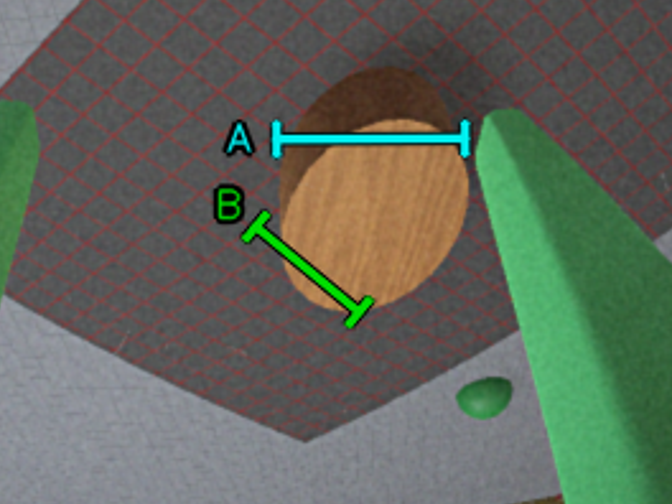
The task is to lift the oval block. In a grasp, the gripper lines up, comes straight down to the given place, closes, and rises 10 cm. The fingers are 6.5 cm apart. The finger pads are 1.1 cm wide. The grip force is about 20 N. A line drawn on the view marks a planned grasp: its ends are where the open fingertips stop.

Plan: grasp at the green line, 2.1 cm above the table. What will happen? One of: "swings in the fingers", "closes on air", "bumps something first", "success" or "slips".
slips
